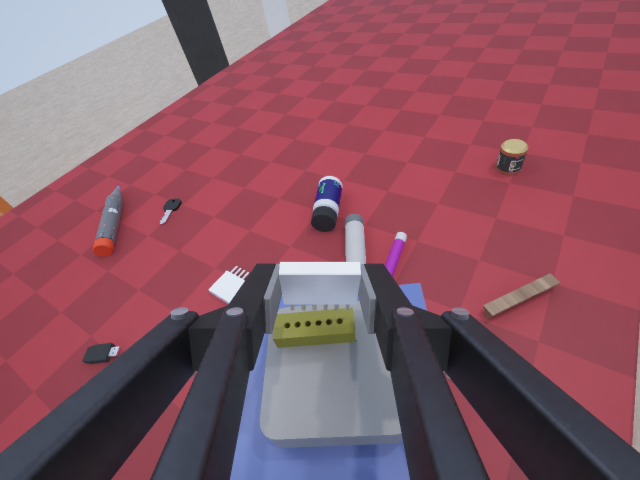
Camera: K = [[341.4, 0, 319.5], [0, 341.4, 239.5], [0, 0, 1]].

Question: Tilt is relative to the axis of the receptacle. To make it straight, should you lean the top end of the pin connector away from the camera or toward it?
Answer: away

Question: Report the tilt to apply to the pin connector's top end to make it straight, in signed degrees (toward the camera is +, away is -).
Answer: -6°

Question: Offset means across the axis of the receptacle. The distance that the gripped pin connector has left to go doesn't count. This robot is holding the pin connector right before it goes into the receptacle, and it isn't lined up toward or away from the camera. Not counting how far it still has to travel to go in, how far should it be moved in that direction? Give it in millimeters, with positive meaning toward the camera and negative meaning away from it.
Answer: +0.9 mm

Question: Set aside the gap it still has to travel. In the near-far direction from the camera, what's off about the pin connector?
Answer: It's too far from the camera.

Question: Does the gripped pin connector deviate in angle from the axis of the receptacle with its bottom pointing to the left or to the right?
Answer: Left

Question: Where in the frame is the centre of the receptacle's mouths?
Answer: [313, 323]

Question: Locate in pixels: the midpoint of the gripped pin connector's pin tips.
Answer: [319, 308]

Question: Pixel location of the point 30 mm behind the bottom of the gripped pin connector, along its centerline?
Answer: [319, 272]

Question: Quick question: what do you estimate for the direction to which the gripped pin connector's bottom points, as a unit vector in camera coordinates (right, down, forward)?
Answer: [0.00, 0.63, 0.78]

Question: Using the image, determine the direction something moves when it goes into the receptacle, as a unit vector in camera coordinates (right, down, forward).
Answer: [0.17, 0.66, 0.73]

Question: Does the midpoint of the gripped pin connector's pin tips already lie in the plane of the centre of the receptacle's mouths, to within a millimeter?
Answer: No

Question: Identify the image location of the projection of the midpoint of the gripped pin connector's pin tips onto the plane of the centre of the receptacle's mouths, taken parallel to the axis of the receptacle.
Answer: [322, 317]

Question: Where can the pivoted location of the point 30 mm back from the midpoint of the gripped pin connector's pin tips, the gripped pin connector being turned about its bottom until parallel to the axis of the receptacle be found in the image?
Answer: [307, 270]

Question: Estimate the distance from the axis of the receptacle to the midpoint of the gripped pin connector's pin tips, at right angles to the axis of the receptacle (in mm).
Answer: 5.4 mm

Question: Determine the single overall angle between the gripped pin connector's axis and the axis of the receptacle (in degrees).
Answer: 10 degrees
